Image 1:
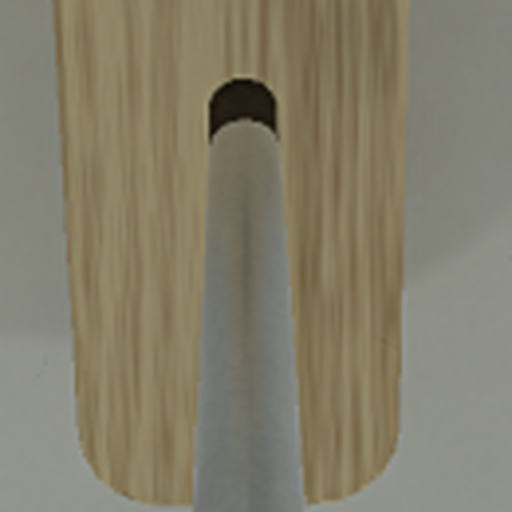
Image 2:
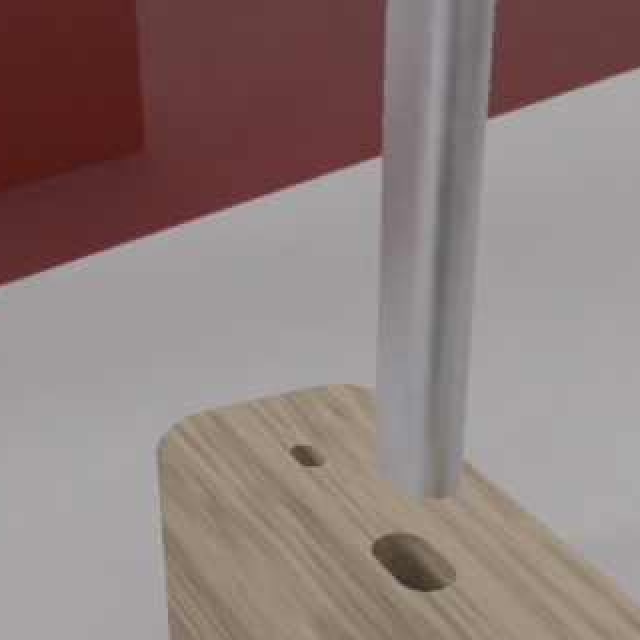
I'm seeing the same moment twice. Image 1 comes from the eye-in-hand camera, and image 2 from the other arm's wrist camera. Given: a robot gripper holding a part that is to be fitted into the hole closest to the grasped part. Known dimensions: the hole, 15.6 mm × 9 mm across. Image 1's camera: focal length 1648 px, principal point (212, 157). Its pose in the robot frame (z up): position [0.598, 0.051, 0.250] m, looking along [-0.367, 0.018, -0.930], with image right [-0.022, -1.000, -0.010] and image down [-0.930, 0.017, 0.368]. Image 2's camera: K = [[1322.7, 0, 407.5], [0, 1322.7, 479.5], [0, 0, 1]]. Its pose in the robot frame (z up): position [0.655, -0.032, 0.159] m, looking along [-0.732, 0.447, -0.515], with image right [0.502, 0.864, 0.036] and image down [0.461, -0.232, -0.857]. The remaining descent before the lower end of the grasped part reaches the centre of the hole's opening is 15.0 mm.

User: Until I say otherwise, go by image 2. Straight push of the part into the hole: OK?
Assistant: Yes. It's lined up and straight, so push it straight in.
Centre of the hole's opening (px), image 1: (243, 135)
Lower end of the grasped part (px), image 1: (245, 179)
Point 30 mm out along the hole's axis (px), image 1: (245, 230)
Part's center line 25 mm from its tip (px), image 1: (246, 269)
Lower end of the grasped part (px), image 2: (416, 471)
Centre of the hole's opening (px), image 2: (413, 561)
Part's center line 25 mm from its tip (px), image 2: (424, 303)
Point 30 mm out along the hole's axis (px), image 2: (422, 374)
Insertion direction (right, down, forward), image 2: [-0.04, 0.86, 0.51]
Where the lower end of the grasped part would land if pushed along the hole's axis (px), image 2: (412, 561)
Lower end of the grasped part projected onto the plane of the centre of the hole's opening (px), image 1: (244, 135)
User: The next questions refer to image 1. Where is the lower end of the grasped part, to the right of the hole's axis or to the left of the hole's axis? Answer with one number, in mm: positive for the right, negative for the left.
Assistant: 0.1
